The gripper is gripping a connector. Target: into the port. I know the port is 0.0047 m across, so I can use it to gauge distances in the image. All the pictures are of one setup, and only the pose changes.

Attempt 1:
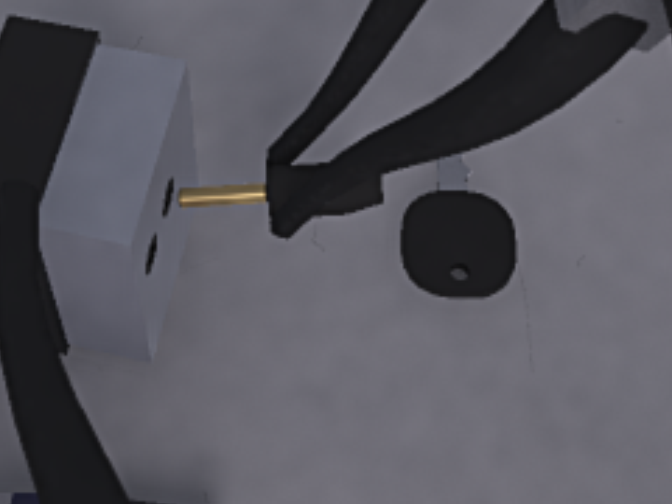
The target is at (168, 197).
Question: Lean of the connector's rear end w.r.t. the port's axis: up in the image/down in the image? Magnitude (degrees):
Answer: 15° up

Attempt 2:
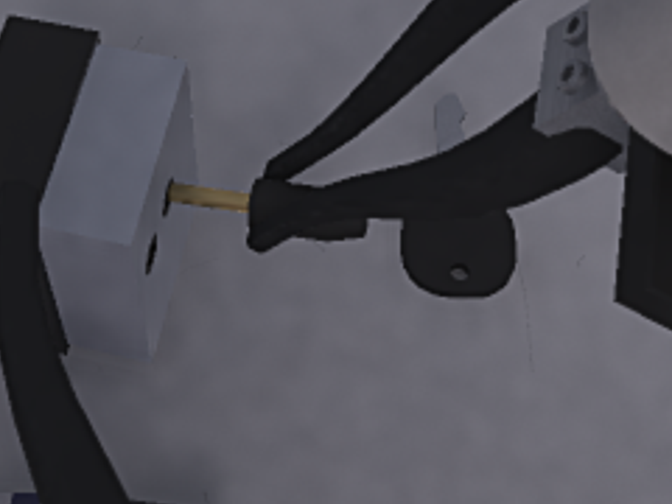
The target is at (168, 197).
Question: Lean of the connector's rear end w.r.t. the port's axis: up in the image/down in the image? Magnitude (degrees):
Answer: 3° up

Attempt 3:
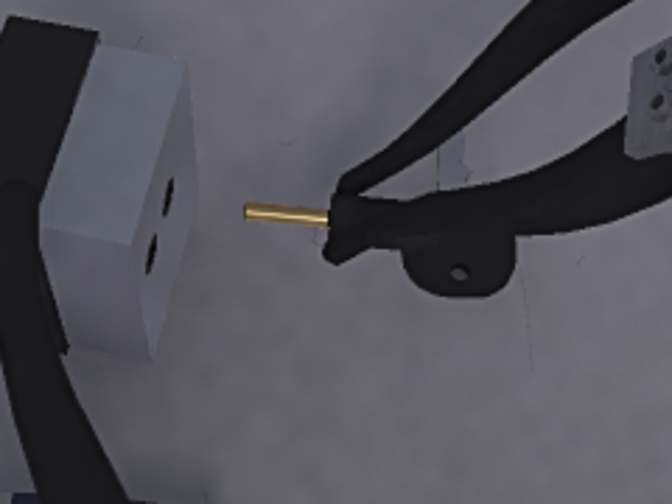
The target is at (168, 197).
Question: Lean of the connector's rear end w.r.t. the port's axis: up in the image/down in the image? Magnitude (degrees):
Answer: 6° up
